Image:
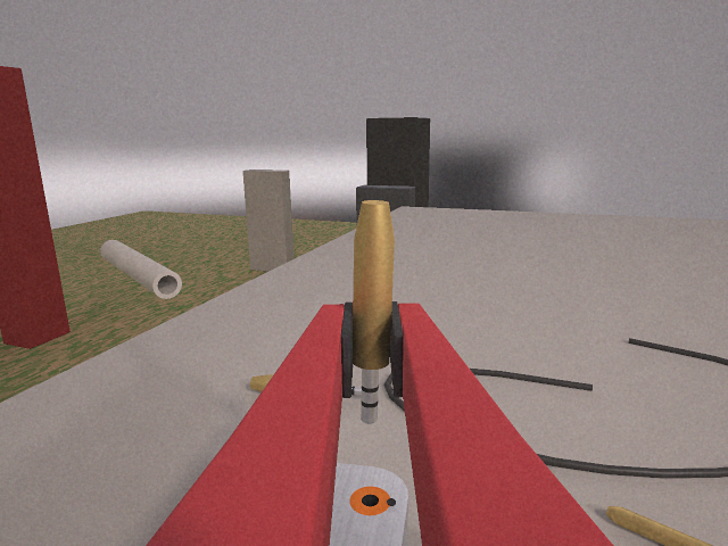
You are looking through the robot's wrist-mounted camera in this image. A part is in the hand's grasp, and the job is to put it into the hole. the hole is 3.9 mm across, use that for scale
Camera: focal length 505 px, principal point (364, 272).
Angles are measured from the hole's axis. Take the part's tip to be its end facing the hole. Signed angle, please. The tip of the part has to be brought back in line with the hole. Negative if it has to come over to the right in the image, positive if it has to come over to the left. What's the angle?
-2°
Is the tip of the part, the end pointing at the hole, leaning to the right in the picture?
No
